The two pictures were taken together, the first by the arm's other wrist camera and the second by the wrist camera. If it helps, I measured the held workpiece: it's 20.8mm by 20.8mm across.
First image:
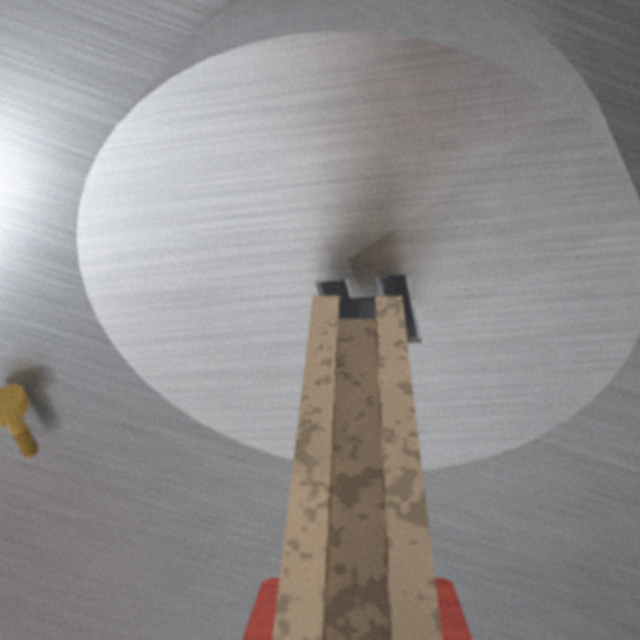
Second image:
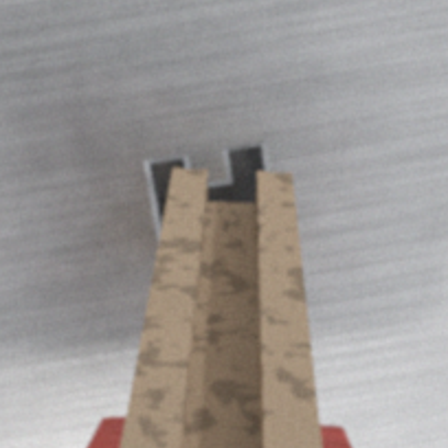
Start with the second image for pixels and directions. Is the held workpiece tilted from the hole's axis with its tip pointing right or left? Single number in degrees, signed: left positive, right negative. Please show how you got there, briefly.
Tip at (230, 223)
50 mm back along its center line: (224, 375)
If it were straight, that would be at (260, 299)
The difference has a component of 34.4 px left
At about 7.49 px/mm, that's 34.4 / 7.49 = 4.6 mm
Its rear end leans asin(4.6 / 50) = 5° that way, so its tip points right
So: -5

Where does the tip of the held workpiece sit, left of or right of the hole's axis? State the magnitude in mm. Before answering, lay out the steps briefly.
Tip at (230, 223), hole at (214, 211)
Gap along the axis ≈ 8.0 mm
Pushed straight in, it lands at (227, 215)
Its miss has a component of 12.7 px right
Scale that way ≈ 5.29 px/mm
Offset = 12.7 / 5.29 = 2.4 mm
So: Right, 2.4 mm

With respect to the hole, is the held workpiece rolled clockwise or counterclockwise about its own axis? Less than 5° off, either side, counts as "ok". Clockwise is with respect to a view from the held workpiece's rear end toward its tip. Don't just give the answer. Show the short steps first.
Across its tip, its midline runs from (176, 221) to (284, 225)
Matched to the hole, that would run from (176, 230) to (284, 217)
So it's rolled about 10° clockwise
So: Clockwise

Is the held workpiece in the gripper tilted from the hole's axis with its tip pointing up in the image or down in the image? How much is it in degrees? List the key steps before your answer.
Tip at (230, 223)
50 mm back along its center line: (224, 375)
If it were straight, that would be at (260, 299)
The difference has a component of 79.1 px down in the image
At about 7.14 px/mm, that's 79.1 / 7.14 = 11.1 mm
Its rear end leans asin(11.1 / 50) = 13° that way, so its tip points up in the image
So: Up, 13°
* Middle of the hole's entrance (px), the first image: (369, 312)
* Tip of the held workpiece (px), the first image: (357, 333)
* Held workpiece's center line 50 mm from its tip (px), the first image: (357, 496)
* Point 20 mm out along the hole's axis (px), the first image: (363, 376)
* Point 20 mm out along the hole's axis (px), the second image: (221, 233)
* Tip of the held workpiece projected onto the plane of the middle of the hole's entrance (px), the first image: (360, 309)
